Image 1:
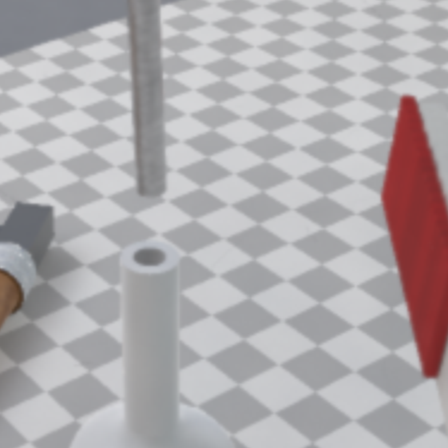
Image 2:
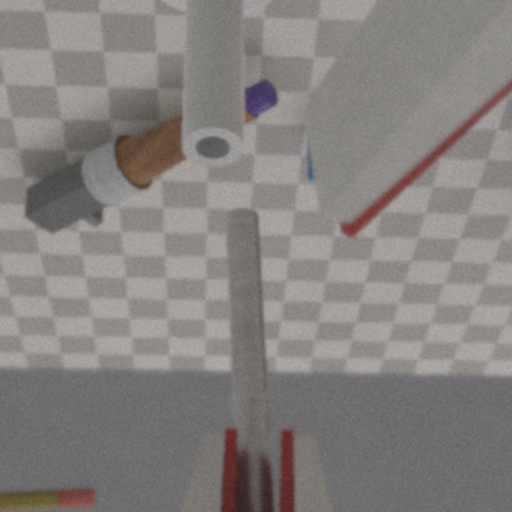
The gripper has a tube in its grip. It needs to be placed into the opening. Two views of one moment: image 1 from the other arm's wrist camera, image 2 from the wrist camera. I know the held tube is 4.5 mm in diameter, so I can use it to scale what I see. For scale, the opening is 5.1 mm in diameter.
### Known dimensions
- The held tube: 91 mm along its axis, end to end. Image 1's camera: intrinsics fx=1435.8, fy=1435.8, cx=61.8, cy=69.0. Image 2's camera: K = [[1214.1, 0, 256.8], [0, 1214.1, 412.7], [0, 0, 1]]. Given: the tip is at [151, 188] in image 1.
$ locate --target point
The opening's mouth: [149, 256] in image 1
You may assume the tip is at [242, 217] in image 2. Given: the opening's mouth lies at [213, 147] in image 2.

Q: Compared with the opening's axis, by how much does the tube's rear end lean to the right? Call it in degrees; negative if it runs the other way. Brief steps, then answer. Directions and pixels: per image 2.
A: Tip at [242, 217]
30 mm back along its center line: [251, 416]
If it were straight, that would be at [242, 416]
The difference has a component of 9.1 px to the right
At about 8.01 px/mm, that's 9.1 / 8.01 = 1.1 mm
Its rear end leans asin(1.1 / 30) = 2° that way, so its tip points to the left
Answer: 2
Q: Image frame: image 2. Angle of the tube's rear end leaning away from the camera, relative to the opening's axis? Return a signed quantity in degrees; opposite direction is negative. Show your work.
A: If it were straight, the tube would be seen about 55° from end-on
It's seen about 55° from end-on
Its rear end leans 55 - 55 = 0°
Answer: 0
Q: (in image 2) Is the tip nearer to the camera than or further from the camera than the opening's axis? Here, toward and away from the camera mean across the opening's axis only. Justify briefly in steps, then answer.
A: Image 2: tip at [242, 217], opening at [213, 147]
Image 1: tip at [151, 188], opening at [149, 256]
Let g be the gap along the axis, d the offset away from image 2's camera, and s the offset to the right in image 2
s ≈ 4.2 mm
In image 2 it looks 9.2 mm out along the axis: 0.79 g + 0.62 d - 0.01 s = 9.2
In image 1 it looks 0.3 mm across the axis (right is positive): -0.62 d - 0.79 s = 0.3
Solving: g = 16.3 mm, d = -5.8 mm
Answer: Nearer
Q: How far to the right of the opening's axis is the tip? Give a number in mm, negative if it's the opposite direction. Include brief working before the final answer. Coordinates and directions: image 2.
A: Tip at [242, 217], opening at [213, 147]
Gap along the axis ≈ 16.3 mm
Pushed straight in, it lands at [242, 122]
Its miss has a component of 28.9 px to the right
Scale that way ≈ 6.96 px/mm
Offset = 28.9 / 6.96 = 4.2 mm
Answer: 4.2
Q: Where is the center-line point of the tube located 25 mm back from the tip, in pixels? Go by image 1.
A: [144, 31]
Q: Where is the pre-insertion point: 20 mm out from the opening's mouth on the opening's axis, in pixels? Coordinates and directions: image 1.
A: [148, 141]
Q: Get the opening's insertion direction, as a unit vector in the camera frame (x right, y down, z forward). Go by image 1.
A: [0.04, 0.90, 0.44]
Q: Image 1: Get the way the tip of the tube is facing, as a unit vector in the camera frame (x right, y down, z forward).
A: [0.06, 0.89, 0.46]
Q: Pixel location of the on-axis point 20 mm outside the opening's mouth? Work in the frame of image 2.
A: [211, 263]
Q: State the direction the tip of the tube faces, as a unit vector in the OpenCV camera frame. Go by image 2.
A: [-0.04, -0.90, 0.44]
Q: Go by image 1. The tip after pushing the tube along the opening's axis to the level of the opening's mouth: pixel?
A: [152, 283]
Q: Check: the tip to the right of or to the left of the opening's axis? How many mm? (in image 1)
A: Right, 0.3 mm
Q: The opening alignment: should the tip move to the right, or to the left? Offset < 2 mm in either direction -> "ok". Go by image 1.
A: ok
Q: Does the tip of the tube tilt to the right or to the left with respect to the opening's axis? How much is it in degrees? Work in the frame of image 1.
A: Right, 2°
